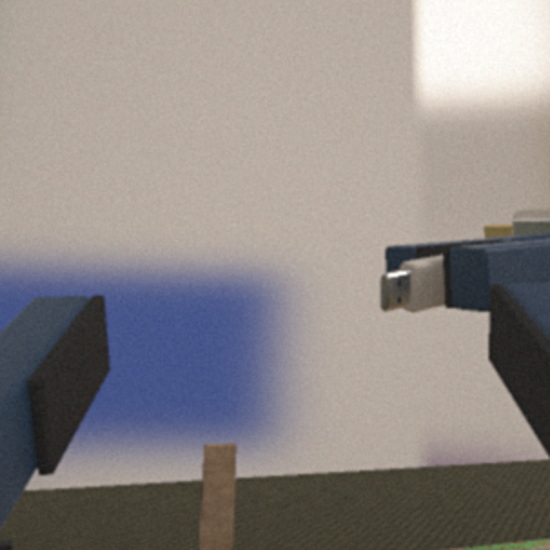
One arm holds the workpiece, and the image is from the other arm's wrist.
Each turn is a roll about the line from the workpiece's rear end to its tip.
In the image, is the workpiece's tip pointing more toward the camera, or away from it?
toward
